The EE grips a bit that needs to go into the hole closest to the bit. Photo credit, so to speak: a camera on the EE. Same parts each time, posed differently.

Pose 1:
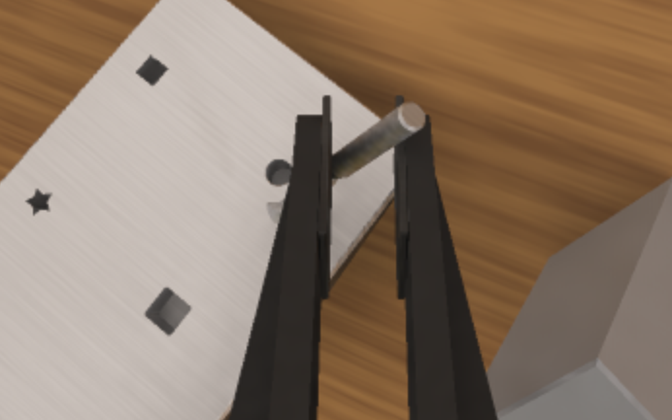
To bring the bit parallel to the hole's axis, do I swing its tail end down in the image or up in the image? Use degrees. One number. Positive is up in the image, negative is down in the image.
-9.3
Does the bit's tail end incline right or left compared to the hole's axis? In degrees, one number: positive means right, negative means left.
24.9
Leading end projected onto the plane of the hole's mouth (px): [277, 217]
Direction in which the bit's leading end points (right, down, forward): [-0.42, 0.41, 0.81]
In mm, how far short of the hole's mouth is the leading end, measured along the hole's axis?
Hard to tell when looking along the axis: roughly 2 to 22 mm. A look from the side would help.

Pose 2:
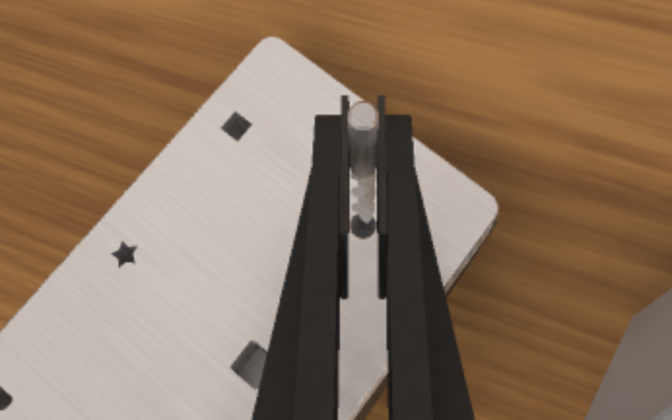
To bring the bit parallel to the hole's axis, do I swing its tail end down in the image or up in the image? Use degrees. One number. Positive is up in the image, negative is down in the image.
0.0
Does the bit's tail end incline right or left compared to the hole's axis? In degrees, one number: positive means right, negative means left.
0.0
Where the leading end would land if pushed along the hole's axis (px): [363, 225]
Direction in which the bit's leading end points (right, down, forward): [0.00, 0.42, 0.91]
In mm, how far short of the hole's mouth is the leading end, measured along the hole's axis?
Hard to tell when looking along the axis: roughly 3 to 23 mm. A look from the side would help.

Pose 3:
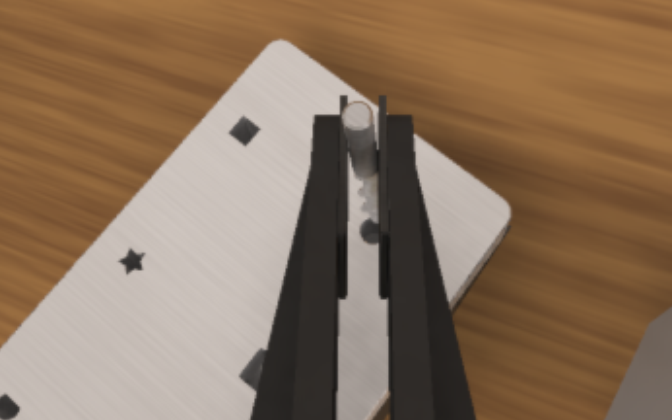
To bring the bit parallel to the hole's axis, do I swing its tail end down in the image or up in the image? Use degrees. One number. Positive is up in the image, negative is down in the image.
0.0
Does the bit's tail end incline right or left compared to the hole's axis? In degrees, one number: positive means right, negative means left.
-1.4
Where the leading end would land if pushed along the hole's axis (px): [373, 221]
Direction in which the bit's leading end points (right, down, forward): [0.05, 0.42, 0.90]
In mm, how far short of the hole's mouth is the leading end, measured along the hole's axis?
Hard to tell when looking along the axis: roughly 1 to 20 mm. A look from the side would help.

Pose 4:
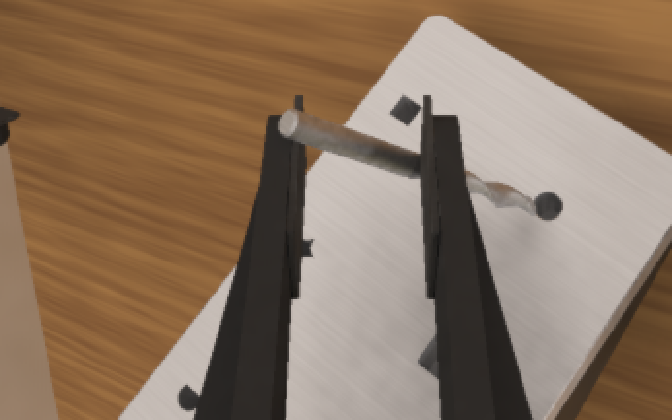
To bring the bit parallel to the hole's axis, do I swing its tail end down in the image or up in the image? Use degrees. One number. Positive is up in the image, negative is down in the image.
-2.2
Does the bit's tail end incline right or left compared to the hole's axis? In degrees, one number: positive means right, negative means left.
-34.7
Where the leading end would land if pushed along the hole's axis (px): [532, 215]
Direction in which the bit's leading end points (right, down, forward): [0.73, 0.33, 0.60]
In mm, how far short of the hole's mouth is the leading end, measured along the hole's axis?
Hard to tell when looking along the axis: roughly 0 to 19 mm. A look from the side would help.

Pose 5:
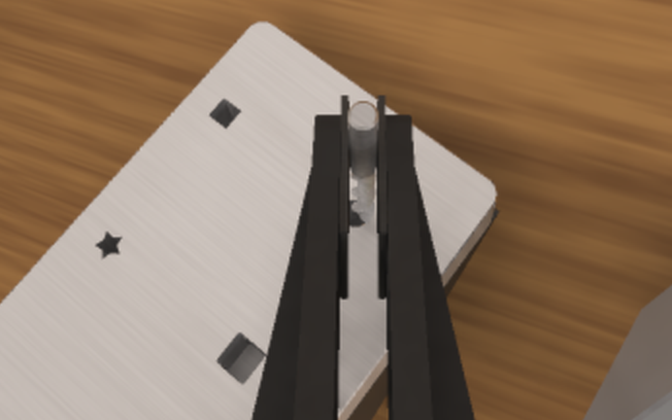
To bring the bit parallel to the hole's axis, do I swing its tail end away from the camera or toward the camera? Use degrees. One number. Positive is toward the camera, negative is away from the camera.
-1.6
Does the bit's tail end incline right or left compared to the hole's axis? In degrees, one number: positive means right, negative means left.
2.0
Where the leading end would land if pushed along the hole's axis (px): [363, 213]
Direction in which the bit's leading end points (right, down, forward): [0.00, 0.42, 0.91]
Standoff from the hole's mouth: 1.0 mm

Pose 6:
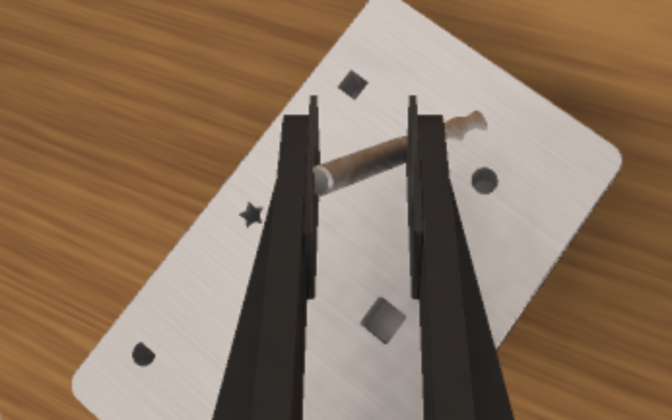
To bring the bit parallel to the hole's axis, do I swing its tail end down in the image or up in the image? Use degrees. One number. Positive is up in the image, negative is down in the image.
20.1
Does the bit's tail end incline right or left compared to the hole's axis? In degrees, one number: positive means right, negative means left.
-24.7
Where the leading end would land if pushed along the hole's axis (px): [481, 135]
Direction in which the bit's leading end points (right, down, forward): [0.51, -0.06, 0.86]
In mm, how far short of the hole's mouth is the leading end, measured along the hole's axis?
Hard to tell when looking along the axis: roughly 5 to 25 mm. A look from the side would help.

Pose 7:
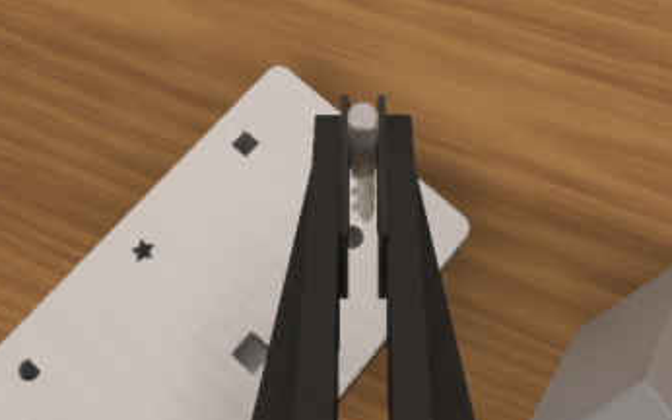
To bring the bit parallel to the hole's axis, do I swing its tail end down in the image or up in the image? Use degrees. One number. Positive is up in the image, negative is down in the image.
0.2
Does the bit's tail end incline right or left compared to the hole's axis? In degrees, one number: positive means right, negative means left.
-3.6
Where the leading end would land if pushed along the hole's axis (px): [351, 258]
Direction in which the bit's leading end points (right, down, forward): [0.00, 0.42, 0.91]
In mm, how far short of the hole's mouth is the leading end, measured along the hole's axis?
Hard to tell when looking along the axis: roughly 31 to 53 mm. A look from the side would help.

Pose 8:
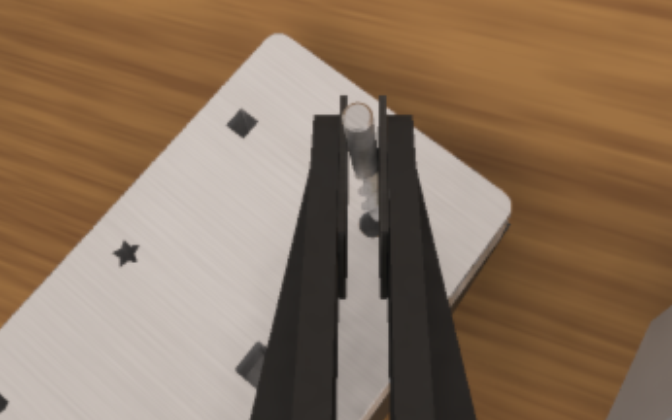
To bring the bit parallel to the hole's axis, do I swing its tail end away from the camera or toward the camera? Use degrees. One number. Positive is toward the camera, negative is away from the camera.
-3.3
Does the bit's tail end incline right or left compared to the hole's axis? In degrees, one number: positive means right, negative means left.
-2.7
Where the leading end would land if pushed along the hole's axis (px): [373, 216]
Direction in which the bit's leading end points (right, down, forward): [0.05, 0.41, 0.91]
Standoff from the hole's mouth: 3.7 mm
